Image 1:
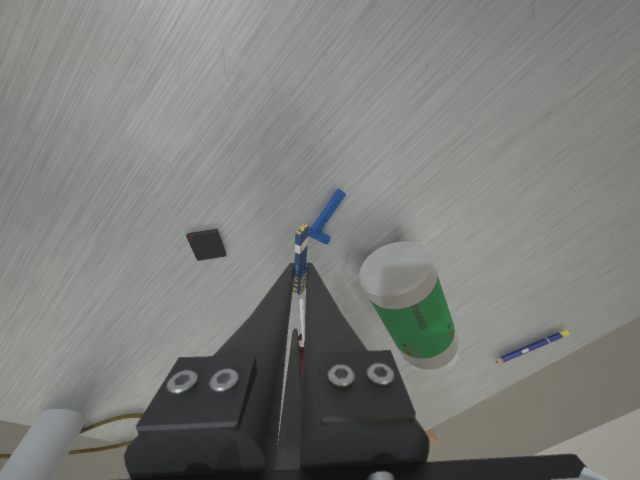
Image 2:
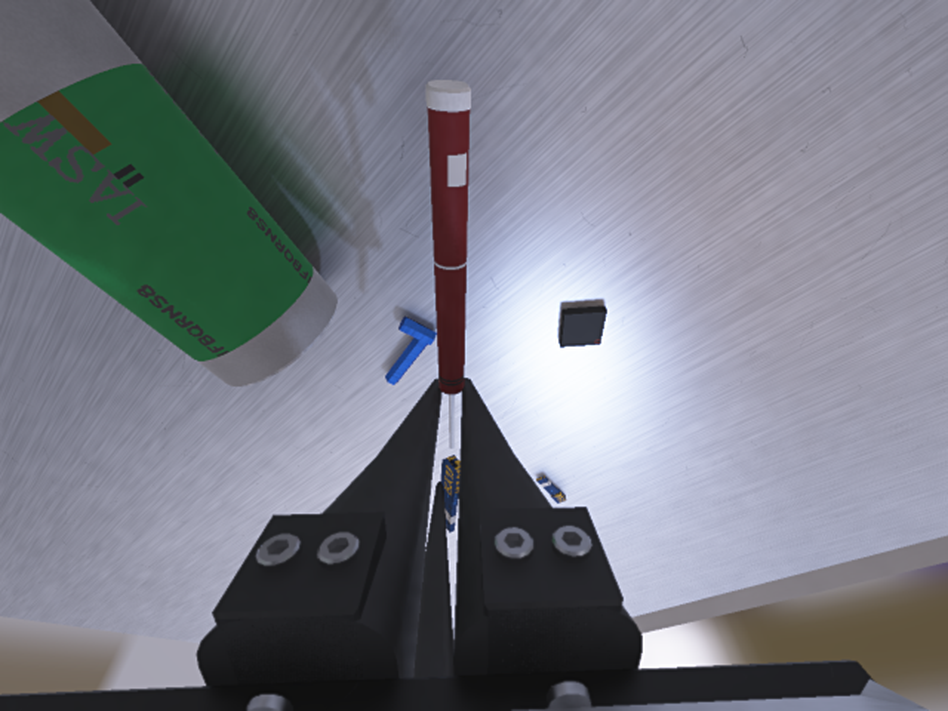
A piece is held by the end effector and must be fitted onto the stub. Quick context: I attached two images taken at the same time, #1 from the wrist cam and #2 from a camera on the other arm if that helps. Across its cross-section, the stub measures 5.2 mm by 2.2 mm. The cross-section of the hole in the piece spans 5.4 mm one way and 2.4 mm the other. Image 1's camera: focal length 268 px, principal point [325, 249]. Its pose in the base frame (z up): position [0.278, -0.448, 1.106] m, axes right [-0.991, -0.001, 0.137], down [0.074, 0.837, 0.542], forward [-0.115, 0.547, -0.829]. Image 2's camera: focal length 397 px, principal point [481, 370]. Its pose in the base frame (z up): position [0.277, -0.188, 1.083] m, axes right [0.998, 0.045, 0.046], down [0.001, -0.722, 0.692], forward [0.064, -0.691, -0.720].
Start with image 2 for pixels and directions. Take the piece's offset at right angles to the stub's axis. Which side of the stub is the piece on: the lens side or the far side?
the lens side
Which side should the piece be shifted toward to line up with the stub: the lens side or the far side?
the far side
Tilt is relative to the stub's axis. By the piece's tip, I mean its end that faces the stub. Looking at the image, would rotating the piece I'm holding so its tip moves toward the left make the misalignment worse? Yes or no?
No
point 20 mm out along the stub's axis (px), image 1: [299, 277]
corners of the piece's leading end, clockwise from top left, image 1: [298, 280], [308, 284], [300, 295], [290, 291]
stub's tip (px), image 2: [452, 444]
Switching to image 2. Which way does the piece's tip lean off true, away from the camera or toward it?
Away
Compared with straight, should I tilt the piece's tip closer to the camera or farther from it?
Closer to the camera.
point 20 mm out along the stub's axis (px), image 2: [452, 470]
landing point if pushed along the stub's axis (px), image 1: [300, 303]
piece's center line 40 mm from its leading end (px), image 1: [301, 236]
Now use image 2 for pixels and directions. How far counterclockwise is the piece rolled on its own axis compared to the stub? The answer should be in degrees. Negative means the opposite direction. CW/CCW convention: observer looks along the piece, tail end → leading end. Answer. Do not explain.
-27.5
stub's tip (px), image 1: [301, 301]
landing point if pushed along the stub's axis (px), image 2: [453, 446]
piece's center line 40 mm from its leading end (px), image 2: [448, 519]
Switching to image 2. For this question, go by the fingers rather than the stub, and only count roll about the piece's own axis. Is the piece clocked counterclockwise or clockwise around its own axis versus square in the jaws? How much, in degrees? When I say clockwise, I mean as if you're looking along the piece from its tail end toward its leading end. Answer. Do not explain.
clockwise, 26.8 degrees
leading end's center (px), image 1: [299, 287]
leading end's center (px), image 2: [453, 463]
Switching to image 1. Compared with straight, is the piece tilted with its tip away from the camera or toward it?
It's tilted with its tip away from the camera.
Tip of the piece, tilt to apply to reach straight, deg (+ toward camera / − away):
9.6°
